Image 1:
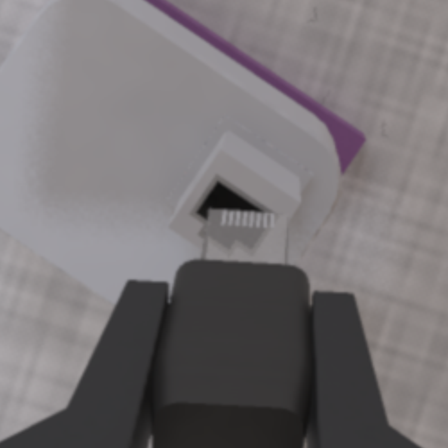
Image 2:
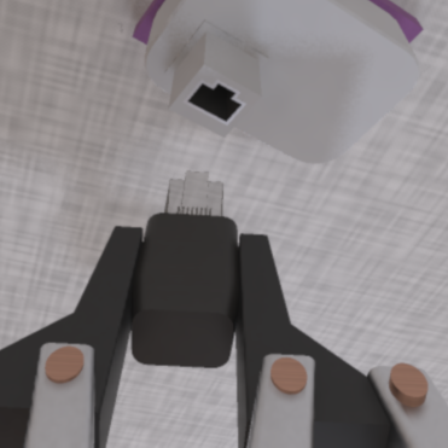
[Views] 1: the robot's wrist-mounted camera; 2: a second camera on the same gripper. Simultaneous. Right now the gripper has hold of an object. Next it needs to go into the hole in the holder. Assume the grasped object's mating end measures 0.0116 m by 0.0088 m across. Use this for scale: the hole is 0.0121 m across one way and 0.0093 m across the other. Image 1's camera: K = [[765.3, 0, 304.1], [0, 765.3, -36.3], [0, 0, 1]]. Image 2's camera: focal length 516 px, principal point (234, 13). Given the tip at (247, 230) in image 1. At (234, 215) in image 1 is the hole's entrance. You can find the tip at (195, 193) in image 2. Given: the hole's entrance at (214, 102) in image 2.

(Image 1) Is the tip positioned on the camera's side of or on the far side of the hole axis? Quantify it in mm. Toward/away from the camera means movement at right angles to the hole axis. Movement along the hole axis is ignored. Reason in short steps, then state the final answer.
Image 1: tip at (247, 230), hole at (234, 215)
Image 2: tip at (195, 193), hole at (214, 102)
Let g be the gap along the axis, d the offset away from image 1's camera, and s the offset to the right in image 1
s ≈ 2.5 mm
In image 1 it looks 1.7 mm out along the axis: 0.32 g + 0.95 d - 0.03 s = 1.7
In image 2 it looks 19.7 mm out along the axis: 0.63 g - 0.77 d - 0.1 s = 19.7
Solving: g = 24.0 mm, d = -6.2 mm
Answer: 6.2 mm to the camera's side
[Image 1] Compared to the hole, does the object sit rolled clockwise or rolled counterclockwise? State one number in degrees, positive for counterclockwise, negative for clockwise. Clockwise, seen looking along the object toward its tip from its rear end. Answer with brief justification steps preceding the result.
Across its tip, its midline runs from (208, 227) to (286, 232)
Matched to the hole, that would run from (214, 210) to (280, 249)
So it's rolled about 30° counterclockwise
Answer: 30
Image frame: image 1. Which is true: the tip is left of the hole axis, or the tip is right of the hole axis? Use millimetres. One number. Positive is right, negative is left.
2.5
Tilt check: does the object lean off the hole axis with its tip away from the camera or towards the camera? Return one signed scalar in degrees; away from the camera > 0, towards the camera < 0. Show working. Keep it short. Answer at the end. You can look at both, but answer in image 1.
If it were straight, the object would be seen about 20° from end-on
It's seen about 34° from end-on
Its rear end leans 34 - 20 = 14° away from the camera, so its tip points towards the camera
Answer: -14
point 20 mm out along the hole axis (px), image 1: (225, 258)
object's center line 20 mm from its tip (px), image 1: (238, 326)
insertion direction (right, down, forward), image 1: [-0.03, -0.01, 1.00]
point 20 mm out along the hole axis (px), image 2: (212, 160)
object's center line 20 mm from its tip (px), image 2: (189, 257)
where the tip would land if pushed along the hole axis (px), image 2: (201, 120)
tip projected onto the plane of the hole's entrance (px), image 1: (254, 183)
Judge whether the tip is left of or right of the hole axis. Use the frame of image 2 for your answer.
left
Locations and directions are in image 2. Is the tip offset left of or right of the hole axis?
left
